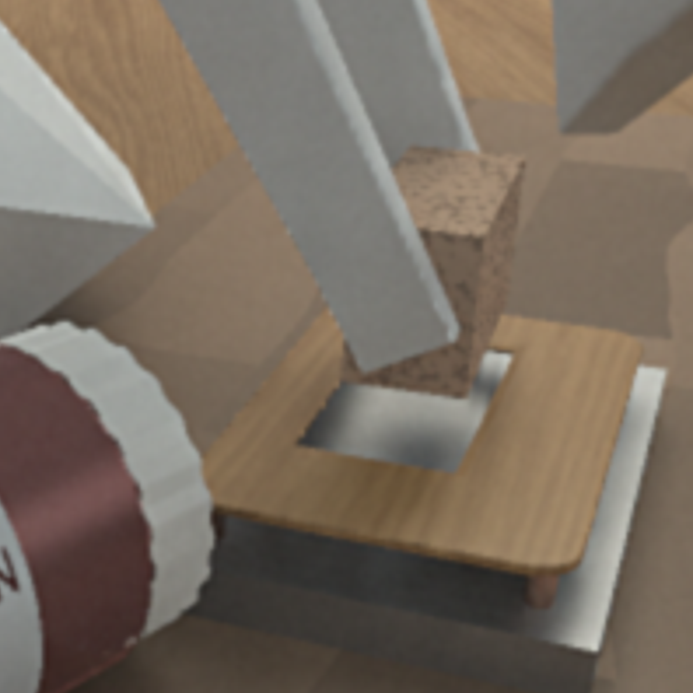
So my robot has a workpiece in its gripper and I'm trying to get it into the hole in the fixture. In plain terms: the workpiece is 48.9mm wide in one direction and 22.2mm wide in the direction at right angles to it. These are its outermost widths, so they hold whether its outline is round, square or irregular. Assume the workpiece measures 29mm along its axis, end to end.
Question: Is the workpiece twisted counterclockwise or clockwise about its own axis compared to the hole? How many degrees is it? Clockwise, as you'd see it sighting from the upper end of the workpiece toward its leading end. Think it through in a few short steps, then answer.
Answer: Across its leading end, its midline runs from (372, 330) to (488, 346)
Matched to the hole, that would run from (372, 330) to (487, 347)
So it's rolled about 2° counterclockwise
Answer: 2° counterclockwise

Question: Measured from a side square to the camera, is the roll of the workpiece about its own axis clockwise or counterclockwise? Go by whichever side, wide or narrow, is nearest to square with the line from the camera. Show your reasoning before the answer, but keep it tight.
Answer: Across its leading end, its midline runs from (372, 330) to (488, 346)
Square to the camera, that would run from (370, 334) to (489, 342)
So it's rolled about 9° clockwise
Answer: clockwise

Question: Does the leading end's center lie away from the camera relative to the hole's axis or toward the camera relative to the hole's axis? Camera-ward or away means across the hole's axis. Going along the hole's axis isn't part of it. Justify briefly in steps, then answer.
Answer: Leading end at (429, 338), hole at (412, 391)
Gap along the axis ≈ 9.1 mm
Pushed straight in, it lands at (425, 382)
Its miss has a component of 9.6 px away from the camera
Scale that way ≈ 2.19 px/mm
Offset = 9.6 / 2.19 = 4.4 mm
Answer: away

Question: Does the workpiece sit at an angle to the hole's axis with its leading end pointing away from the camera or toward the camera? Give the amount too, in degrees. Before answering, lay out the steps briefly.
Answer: Leading end at (429, 338)
20 mm back along its center line: (439, 236)
If it were straight, that would be at (439, 236)
The difference has a component of 0.0 px away from the camera
At about 1.8 px/mm, that's 0.0 / 1.8 = 0.0 mm
Its upper end leans asin(0.0 / 20) = 0° that way
Answer: 0°

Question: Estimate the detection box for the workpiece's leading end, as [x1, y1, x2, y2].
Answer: [340, 287, 507, 399]

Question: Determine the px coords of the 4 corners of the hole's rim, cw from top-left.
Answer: (376, 327), (515, 347), (456, 469), (294, 440)

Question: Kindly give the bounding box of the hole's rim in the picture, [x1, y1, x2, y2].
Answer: [294, 327, 515, 469]

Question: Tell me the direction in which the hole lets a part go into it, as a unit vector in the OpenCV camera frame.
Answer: [0.00, 0.86, 0.51]

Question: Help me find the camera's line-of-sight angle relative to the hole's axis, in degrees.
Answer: 65
